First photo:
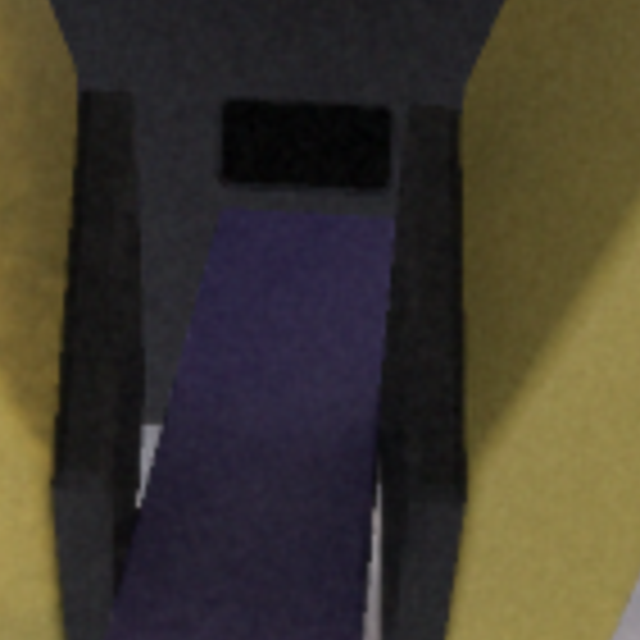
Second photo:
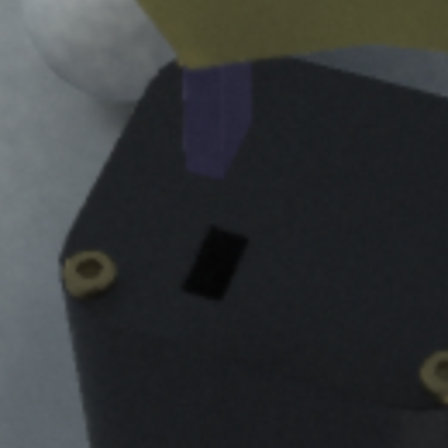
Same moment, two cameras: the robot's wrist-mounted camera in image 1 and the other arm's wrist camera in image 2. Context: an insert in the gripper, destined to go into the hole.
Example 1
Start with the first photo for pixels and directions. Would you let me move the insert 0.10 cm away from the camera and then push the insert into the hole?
Not yet. Swing the insert's back end 2.4° right, pivoting on its tip. Then make that move, and guide it straight in.
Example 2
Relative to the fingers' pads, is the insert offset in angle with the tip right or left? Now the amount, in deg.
right, 3.7°
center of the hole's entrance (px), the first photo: (306, 146)
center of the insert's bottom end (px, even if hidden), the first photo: (308, 249)
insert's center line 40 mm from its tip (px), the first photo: (249, 585)
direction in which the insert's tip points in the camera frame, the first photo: [0.02, -0.50, 0.87]
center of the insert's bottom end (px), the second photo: (219, 148)
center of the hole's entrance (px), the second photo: (216, 261)
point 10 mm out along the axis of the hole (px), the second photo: (214, 208)
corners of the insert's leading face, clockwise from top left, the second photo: (217, 118), (247, 125), (220, 179), (190, 171)
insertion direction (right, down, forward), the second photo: [0.02, 0.51, 0.86]
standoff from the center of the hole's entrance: 2.11 cm
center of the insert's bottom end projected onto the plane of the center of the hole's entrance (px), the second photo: (222, 267)
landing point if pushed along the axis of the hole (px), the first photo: (314, 130)
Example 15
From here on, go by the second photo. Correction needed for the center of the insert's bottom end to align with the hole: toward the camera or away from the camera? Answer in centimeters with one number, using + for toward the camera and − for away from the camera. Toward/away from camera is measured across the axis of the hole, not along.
-0.08
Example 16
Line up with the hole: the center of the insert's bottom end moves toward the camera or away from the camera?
away
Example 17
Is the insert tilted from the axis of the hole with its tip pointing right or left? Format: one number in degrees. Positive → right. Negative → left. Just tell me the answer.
-0.8
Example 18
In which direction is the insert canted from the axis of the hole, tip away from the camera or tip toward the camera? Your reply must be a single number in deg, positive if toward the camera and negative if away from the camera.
2.3
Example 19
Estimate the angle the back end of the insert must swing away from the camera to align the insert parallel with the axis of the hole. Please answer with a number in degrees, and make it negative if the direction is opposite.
-2.3
